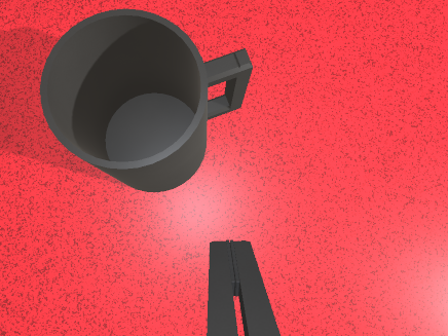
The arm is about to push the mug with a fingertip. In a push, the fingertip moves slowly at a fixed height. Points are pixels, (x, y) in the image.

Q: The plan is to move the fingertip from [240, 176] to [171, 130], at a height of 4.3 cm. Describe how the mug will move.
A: It slides along with almost no turn.
